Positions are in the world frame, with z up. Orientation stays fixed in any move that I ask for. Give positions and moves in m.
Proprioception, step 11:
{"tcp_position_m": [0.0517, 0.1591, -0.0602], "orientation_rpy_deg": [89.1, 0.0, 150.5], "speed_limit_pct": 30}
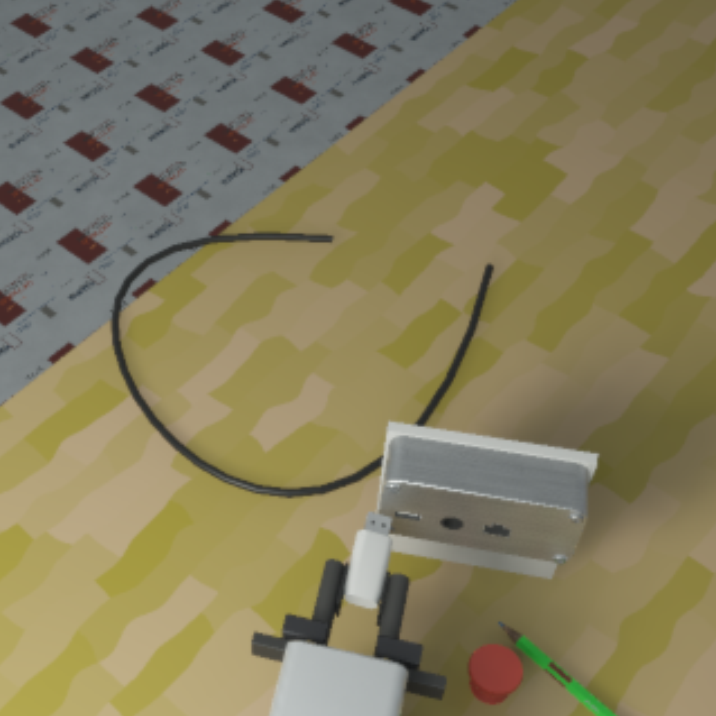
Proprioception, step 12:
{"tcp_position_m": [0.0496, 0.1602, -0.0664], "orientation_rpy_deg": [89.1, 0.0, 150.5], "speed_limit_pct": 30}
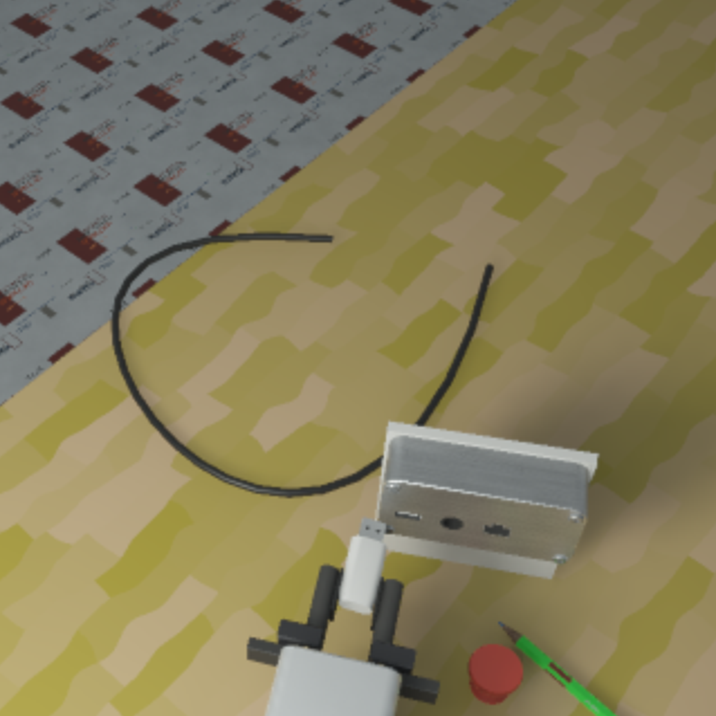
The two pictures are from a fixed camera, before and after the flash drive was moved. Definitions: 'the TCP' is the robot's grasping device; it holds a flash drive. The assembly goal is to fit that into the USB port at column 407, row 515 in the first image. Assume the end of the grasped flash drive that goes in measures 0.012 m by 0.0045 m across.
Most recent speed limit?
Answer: 30%
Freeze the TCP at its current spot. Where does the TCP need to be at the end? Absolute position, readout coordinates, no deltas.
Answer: [0.0496, 0.1602, -0.0664]
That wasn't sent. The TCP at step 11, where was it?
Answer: [0.0517, 0.1591, -0.0602]
